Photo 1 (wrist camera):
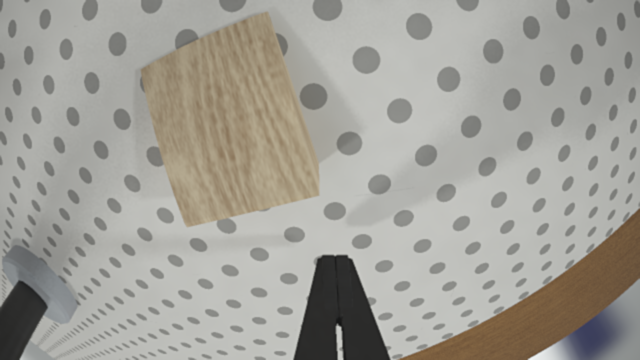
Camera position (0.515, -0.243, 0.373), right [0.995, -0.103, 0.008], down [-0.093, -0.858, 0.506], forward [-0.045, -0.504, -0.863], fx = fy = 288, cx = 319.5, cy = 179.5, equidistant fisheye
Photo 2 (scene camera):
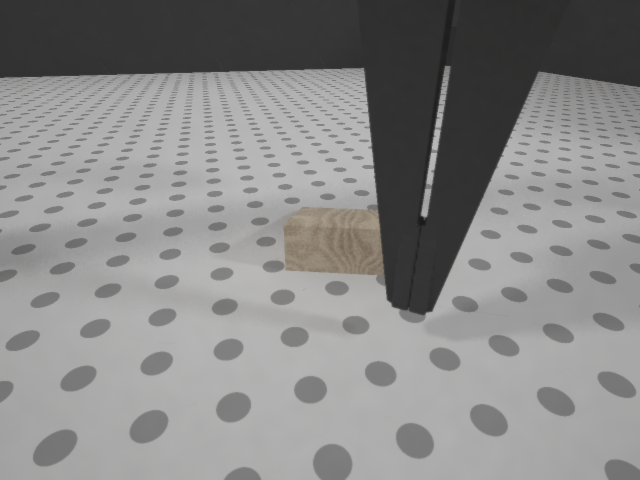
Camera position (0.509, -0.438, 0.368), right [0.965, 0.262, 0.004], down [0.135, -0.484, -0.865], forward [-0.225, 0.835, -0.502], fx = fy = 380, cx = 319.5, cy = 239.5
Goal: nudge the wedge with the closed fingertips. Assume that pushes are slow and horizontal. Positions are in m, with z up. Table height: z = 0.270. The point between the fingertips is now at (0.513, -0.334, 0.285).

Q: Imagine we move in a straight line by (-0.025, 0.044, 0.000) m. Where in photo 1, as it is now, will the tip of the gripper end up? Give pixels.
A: (253, 176)

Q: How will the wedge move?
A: It slides along with almost no turn.

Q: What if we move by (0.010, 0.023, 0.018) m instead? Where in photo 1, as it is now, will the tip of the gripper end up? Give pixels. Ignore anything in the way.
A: (361, 247)
